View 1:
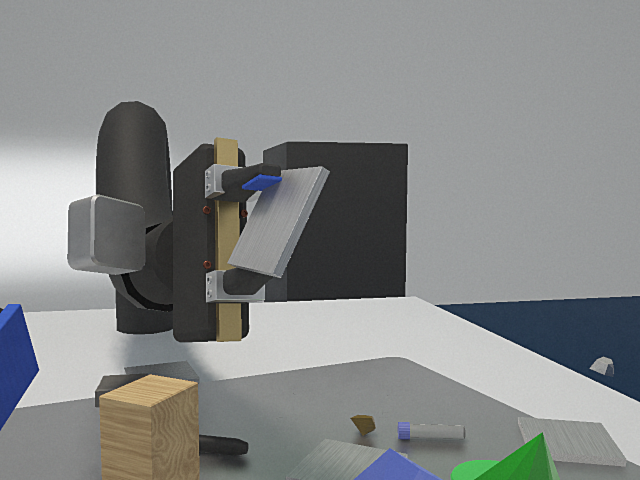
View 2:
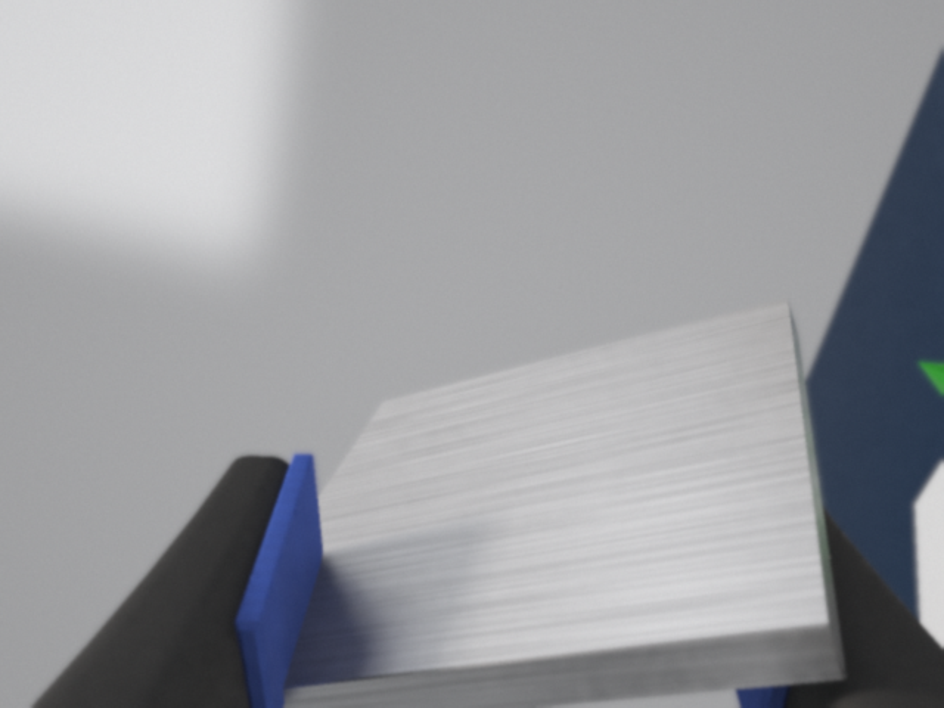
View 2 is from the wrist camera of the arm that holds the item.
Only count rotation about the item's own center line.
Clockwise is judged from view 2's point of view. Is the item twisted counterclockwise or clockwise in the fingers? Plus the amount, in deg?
Counterclockwise, 23 degrees

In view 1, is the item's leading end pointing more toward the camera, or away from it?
Toward

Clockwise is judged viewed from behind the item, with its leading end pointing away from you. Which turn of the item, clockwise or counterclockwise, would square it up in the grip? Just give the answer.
Clockwise
